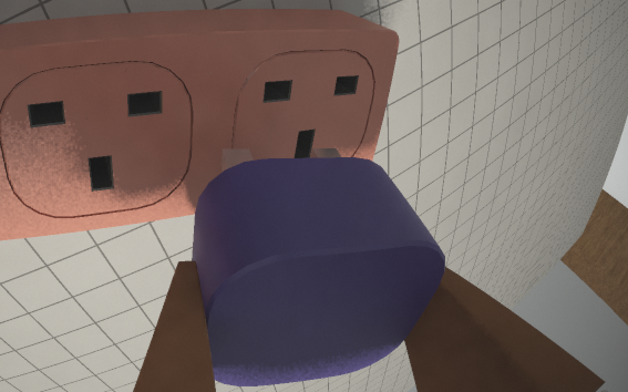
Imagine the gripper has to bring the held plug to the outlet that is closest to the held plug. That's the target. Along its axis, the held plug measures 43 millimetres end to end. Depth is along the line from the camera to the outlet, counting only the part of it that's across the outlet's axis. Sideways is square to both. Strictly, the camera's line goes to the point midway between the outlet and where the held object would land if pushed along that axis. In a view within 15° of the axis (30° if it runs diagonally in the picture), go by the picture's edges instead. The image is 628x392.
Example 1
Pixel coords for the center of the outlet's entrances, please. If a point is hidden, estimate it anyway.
[308, 121]
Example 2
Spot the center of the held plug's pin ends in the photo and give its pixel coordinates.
[274, 187]
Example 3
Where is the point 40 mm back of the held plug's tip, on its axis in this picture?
[320, 315]
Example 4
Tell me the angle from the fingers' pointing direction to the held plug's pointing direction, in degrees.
0 degrees
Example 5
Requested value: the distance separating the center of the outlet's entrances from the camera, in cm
11.4 cm
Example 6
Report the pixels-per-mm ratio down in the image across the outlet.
3.7
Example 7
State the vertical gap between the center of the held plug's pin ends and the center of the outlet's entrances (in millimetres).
10 mm
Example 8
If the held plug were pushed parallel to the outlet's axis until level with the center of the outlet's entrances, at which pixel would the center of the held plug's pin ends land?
[256, 166]
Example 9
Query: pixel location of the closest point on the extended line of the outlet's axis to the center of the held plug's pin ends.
[329, 138]
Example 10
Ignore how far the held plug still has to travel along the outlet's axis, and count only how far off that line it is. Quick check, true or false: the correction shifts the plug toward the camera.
False
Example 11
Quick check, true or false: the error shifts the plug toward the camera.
True
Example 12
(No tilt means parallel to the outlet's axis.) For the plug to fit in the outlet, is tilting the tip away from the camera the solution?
No
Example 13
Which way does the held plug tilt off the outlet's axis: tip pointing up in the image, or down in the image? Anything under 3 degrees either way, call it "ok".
up
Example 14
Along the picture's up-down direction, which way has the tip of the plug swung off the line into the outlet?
Upward
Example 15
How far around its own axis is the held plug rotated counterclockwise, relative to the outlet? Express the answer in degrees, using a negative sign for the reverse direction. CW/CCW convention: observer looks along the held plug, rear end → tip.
0
